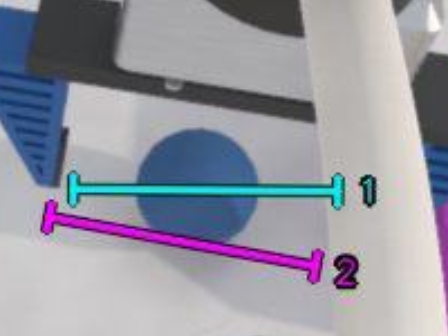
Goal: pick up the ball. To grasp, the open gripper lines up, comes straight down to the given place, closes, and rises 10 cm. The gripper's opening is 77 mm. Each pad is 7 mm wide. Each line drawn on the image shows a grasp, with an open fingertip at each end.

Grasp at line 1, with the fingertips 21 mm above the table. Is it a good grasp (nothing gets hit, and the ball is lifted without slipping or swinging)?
Yes
